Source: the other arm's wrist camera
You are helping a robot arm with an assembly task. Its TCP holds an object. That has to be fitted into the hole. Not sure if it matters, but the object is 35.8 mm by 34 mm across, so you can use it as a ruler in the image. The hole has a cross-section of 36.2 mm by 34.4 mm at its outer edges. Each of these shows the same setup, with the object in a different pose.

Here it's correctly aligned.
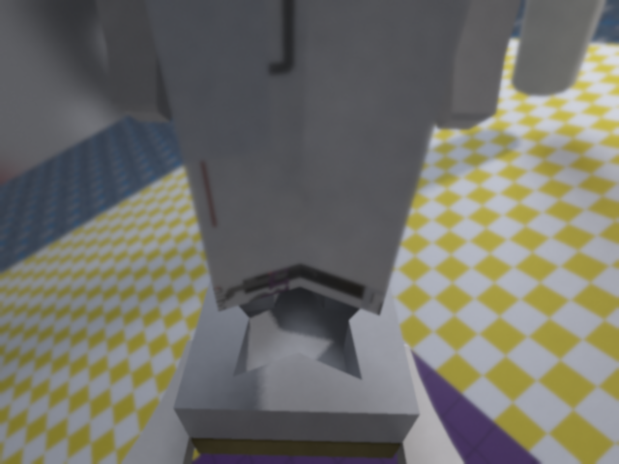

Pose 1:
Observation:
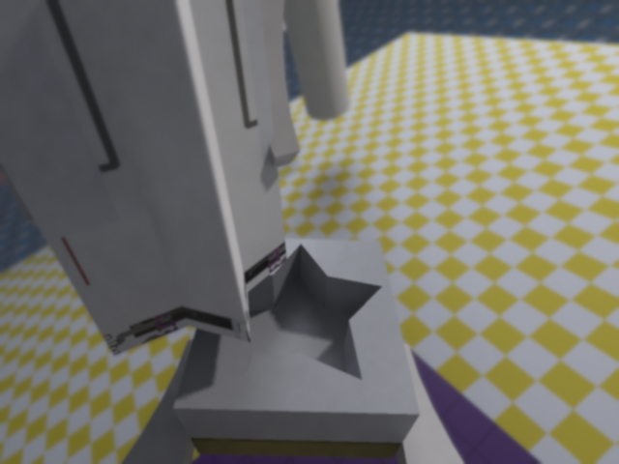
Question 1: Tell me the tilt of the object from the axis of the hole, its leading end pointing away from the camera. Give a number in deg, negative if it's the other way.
-8

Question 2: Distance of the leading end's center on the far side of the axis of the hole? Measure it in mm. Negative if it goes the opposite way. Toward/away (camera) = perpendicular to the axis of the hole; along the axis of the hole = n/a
+5.3

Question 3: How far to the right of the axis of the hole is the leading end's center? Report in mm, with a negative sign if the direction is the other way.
-19.4

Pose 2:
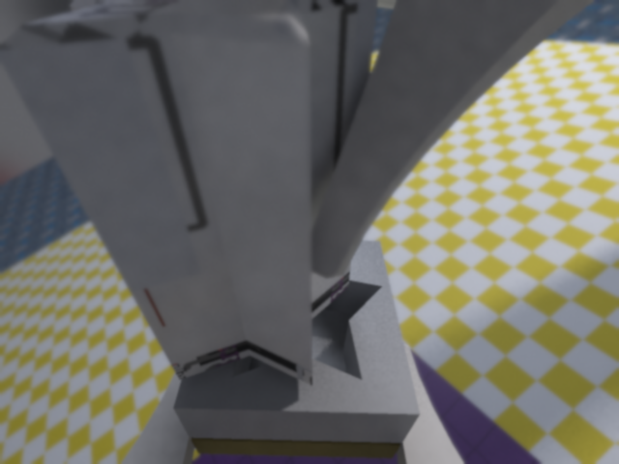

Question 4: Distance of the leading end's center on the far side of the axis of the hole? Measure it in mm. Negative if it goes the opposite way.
-1.3

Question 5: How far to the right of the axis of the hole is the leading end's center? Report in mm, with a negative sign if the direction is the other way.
-8.1

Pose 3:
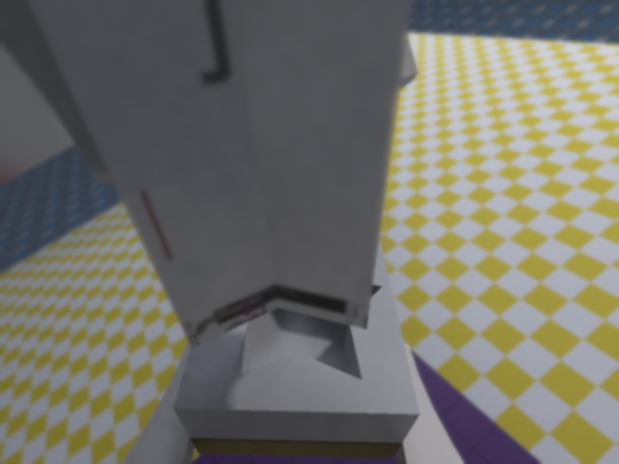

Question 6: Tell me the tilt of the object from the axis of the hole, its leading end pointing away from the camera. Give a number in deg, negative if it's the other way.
-1

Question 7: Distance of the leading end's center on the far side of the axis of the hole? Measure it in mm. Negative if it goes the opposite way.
-4.3

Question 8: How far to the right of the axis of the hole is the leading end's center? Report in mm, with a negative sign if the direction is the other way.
-4.1
